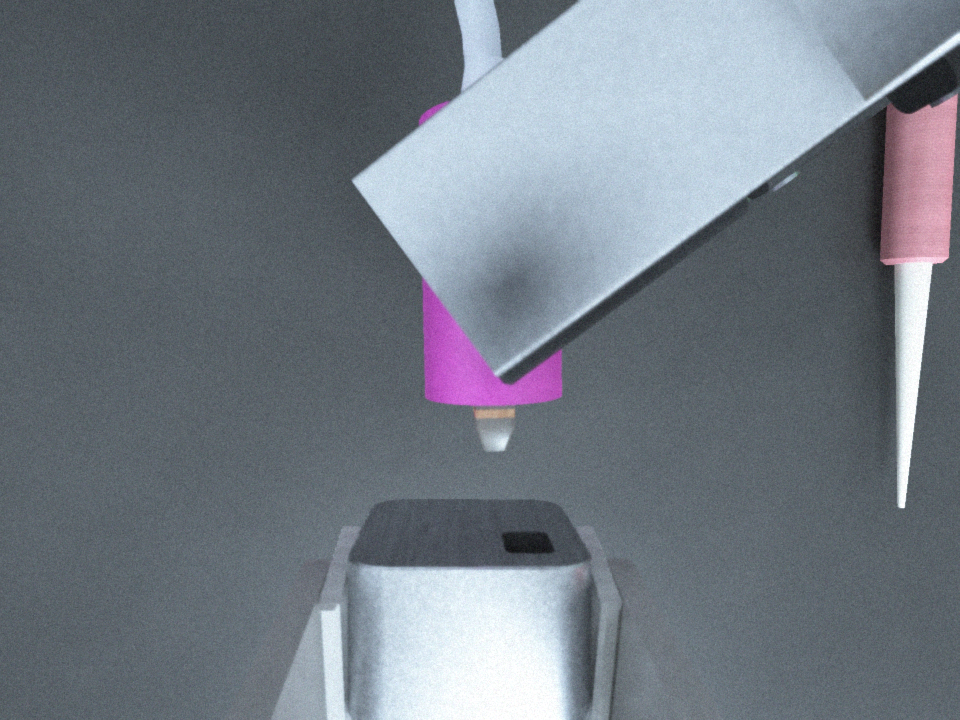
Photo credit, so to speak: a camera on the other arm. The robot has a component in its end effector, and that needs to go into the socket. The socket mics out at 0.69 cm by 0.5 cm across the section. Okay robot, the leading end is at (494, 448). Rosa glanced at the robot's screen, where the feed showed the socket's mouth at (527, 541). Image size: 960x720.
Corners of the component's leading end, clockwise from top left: (482, 445), (503, 444), (506, 451), (484, 451)
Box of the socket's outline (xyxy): [502, 532, 554, 552]
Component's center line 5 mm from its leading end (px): (493, 402)
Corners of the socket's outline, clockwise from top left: (502, 532), (545, 532), (554, 552), (506, 552)
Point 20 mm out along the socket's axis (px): (530, 358)
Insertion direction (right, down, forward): [-0.01, 1.00, 0.04]
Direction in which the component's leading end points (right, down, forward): [0.02, 1.00, 0.06]
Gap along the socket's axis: 10.3 mm
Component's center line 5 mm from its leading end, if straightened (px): (494, 401)
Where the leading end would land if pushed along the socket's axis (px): (492, 542)

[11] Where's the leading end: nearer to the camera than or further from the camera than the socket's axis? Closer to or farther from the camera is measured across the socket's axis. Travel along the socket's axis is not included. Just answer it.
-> Nearer

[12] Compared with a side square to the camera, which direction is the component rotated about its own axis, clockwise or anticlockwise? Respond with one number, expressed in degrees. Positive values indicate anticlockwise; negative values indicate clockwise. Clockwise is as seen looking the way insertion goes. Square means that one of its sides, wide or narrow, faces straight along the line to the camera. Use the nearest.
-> 3

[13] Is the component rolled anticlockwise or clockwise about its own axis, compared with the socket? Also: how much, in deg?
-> 0 deg

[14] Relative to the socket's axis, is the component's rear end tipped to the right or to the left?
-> Left

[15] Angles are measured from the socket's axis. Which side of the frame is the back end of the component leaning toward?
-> Left

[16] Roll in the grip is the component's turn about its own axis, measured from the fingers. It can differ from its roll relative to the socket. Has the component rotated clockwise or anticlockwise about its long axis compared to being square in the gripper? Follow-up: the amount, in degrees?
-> Anticlockwise, 4 deg

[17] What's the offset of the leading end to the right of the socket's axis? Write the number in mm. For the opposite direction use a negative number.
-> -3.7
